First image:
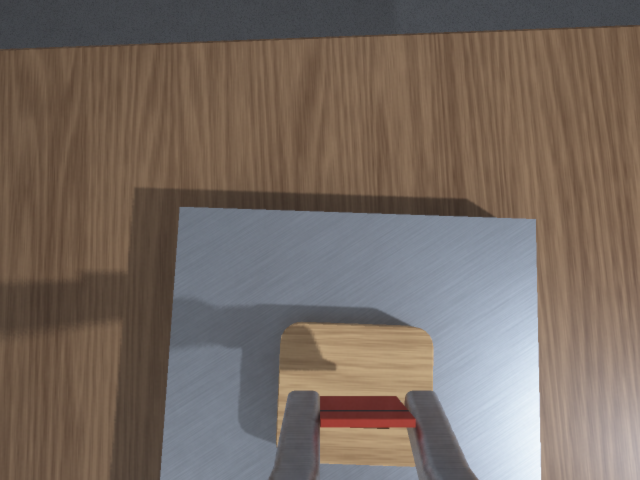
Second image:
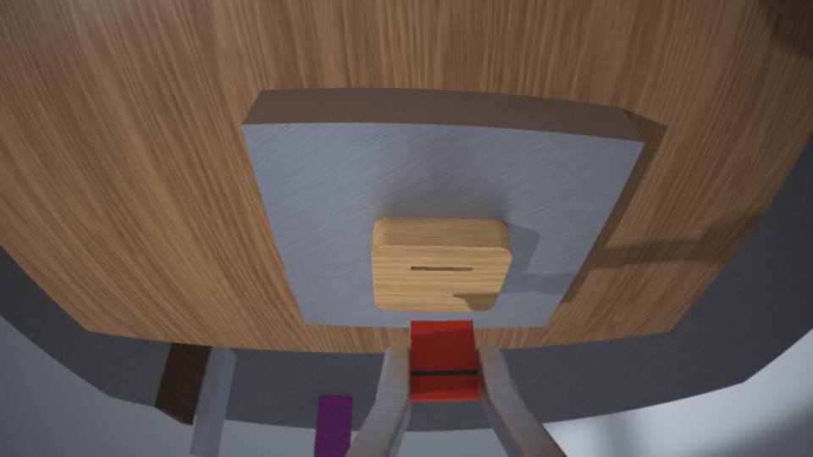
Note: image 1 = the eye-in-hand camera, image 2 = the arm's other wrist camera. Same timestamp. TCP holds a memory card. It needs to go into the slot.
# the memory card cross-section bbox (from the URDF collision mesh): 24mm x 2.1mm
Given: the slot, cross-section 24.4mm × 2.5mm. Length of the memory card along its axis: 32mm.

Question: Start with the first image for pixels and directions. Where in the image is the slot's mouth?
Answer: (354, 424)
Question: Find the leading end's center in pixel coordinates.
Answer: (358, 399)
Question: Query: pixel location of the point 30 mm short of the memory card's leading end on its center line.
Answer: (367, 421)
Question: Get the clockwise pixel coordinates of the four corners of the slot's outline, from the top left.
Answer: (318, 418), (389, 421), (389, 429), (318, 426)
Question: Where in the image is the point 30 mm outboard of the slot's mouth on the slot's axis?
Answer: (361, 448)
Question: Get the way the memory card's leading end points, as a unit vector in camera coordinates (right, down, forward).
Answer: [0.00, 0.13, 0.99]
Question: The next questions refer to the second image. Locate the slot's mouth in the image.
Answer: (442, 268)
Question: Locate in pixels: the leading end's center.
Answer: (441, 321)
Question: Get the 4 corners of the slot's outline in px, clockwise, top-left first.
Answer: (411, 266), (473, 267), (472, 271), (410, 270)
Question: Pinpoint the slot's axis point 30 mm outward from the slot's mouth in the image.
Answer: (446, 338)
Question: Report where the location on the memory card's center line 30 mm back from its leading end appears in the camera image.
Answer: (445, 395)
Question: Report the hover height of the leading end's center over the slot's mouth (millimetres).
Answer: 17 mm
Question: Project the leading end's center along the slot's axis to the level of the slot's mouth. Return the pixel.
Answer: (440, 285)
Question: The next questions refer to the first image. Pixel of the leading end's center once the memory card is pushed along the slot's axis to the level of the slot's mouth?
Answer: (354, 390)
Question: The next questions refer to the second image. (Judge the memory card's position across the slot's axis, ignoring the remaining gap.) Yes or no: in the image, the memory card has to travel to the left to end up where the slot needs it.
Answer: No
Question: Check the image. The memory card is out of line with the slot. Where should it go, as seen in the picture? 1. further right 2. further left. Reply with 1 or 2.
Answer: 1
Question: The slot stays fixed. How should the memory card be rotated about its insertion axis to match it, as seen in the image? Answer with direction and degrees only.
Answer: clockwise 2.0 degrees
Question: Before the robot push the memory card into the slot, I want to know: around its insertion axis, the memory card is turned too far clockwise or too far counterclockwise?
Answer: Too far counterclockwise
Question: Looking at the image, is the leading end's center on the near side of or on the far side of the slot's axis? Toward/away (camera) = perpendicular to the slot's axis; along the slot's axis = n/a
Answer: Far side
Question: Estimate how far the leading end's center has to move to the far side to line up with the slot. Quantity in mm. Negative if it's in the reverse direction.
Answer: -11
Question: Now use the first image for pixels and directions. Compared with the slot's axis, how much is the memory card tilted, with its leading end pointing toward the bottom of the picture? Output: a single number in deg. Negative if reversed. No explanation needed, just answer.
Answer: 0.0
